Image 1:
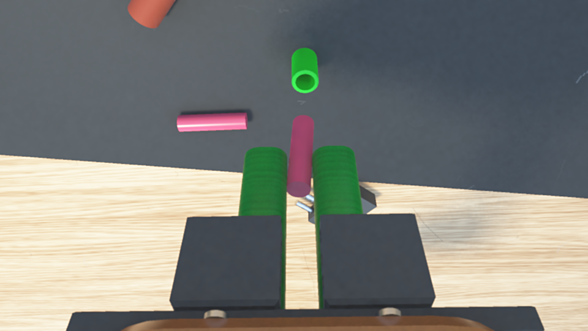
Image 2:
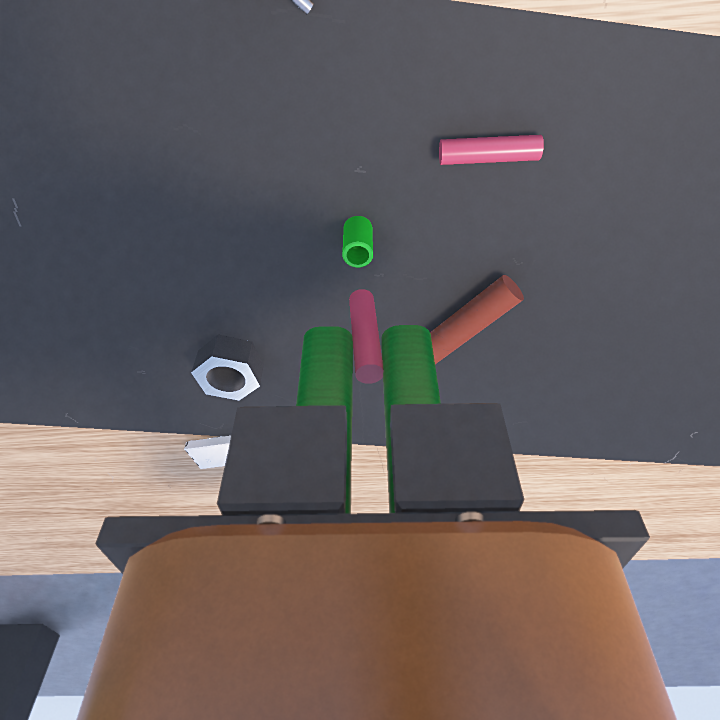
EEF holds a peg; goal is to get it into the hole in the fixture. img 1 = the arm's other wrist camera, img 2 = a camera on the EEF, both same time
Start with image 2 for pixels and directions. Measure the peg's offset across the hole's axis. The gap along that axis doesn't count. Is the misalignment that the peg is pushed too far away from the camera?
No

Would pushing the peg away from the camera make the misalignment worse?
No

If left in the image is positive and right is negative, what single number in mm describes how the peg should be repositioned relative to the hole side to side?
+1.1 mm

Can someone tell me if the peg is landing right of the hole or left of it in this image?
It's landing right of it.

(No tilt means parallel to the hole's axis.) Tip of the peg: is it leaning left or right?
Left.

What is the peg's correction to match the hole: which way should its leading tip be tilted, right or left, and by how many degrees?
Right, 4 degrees
